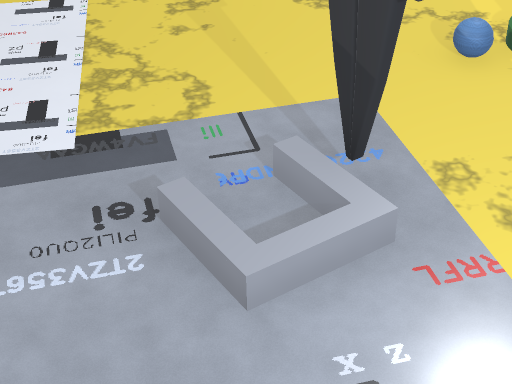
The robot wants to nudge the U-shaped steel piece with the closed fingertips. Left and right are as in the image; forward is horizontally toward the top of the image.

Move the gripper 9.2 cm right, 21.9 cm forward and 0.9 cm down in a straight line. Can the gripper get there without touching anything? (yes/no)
yes
